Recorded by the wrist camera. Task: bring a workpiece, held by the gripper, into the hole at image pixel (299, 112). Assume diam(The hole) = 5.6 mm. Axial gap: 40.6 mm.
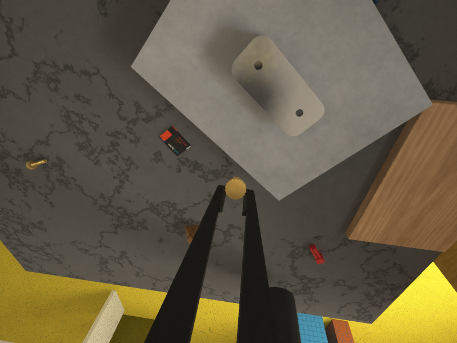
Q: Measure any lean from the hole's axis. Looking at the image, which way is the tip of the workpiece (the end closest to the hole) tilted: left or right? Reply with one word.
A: left
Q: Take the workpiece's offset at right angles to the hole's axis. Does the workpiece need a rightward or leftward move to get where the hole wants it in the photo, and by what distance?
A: Rightward, 48.5 mm
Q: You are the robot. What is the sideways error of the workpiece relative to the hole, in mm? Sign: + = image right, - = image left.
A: -48.5 mm
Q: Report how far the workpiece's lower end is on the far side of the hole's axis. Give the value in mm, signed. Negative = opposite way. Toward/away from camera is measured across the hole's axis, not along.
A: 26.9
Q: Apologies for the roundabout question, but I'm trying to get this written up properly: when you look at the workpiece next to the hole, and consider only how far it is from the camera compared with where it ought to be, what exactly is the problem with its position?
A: It's too far from the camera
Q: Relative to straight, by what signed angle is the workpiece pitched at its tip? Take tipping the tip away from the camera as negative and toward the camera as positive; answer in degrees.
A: -24°
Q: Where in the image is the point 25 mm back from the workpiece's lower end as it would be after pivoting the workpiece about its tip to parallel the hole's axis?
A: (232, 204)
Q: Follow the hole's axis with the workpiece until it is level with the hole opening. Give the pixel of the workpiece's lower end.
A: (240, 152)
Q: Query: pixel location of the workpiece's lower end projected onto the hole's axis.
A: (310, 134)
